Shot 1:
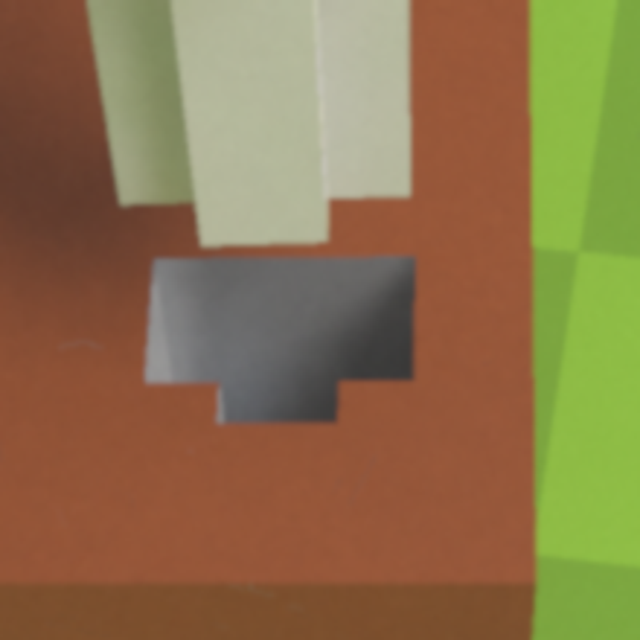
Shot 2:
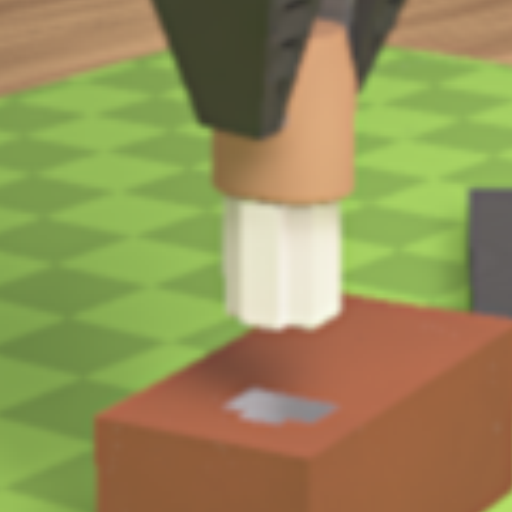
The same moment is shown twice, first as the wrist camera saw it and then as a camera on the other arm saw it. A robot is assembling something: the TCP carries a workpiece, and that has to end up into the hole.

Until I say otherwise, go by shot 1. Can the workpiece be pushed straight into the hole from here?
Yes. It's lined up and straight, so push it straight in.
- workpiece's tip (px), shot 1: (266, 140)
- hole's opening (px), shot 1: (281, 318)
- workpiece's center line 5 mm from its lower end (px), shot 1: (258, 50)
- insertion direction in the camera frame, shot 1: [0.06, 0.43, 0.90]
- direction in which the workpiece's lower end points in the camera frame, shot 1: [0.06, 0.43, 0.90]
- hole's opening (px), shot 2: (282, 406)
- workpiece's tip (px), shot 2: (282, 314)
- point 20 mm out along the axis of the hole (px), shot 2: (282, 244)
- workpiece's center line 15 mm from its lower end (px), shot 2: (282, 190)
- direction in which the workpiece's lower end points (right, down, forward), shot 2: [0.01, 0.93, 0.37]
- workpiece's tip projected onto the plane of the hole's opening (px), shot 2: (281, 406)
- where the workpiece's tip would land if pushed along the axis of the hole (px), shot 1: (280, 318)
